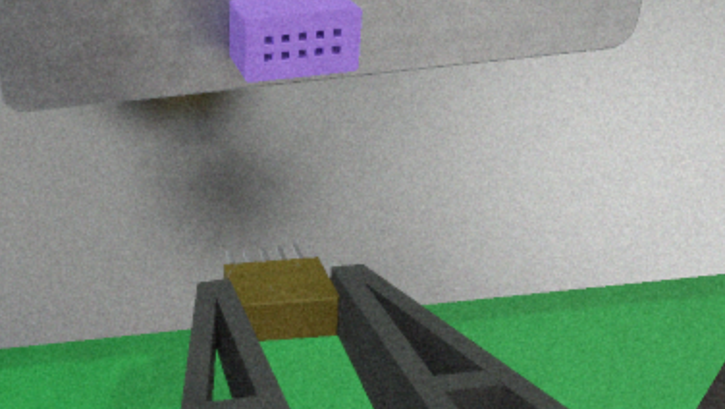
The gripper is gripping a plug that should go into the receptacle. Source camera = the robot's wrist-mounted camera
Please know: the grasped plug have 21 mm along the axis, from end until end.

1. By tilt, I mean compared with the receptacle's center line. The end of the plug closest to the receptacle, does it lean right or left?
It leans right.

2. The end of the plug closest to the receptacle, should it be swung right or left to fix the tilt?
It should be swung left.

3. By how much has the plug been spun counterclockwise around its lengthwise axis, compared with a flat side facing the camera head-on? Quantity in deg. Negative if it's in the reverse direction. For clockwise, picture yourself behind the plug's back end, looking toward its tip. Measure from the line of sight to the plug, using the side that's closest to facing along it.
-19

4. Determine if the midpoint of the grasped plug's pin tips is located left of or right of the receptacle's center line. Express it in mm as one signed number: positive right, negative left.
-5.4

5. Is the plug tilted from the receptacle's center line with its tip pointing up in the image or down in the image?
down

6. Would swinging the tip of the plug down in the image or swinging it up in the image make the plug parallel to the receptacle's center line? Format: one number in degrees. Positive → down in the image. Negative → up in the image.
-3
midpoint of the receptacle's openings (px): [302, 45]

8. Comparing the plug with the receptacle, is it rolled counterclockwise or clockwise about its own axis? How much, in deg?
0 degrees
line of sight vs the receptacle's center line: 23 degrees
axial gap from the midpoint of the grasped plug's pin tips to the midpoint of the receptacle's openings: 11.2 mm
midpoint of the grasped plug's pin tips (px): [261, 256]
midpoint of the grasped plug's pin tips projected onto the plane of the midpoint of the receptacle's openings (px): [246, 224]

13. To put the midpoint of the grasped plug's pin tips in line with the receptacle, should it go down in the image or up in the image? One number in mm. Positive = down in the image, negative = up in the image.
-29.5

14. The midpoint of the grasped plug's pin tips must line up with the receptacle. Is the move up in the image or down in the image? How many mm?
up, 29.5 mm
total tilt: 5 degrees
